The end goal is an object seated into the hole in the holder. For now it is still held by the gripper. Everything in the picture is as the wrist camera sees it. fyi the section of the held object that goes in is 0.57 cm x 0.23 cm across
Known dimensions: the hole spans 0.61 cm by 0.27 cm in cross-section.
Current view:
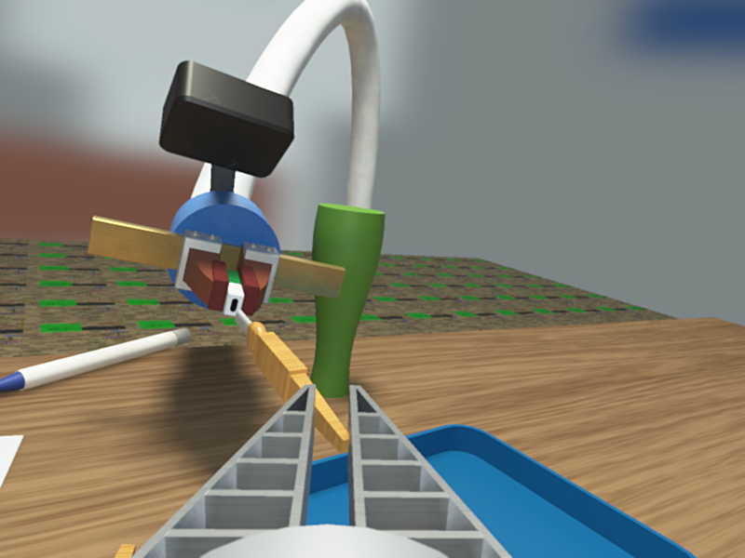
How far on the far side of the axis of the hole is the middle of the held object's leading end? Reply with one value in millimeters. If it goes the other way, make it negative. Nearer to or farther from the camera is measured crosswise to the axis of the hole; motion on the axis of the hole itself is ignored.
+2.3
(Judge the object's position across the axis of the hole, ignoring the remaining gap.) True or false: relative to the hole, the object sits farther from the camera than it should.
True
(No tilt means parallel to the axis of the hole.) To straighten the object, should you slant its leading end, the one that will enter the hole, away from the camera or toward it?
away
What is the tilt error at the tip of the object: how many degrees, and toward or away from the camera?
8° toward the camera
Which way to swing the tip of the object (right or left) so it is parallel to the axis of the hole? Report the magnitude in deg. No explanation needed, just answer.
right, 14°
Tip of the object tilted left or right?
Left
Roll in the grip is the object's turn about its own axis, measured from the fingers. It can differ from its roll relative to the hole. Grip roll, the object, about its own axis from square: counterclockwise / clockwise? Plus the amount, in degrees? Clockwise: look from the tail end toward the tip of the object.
clockwise, 9°
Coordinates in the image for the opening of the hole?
[234, 305]
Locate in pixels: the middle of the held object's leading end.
[238, 316]
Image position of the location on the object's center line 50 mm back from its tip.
[290, 378]
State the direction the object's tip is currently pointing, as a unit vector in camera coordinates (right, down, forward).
[-0.53, -0.36, 0.76]
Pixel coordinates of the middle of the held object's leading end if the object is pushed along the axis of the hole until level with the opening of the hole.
[236, 309]
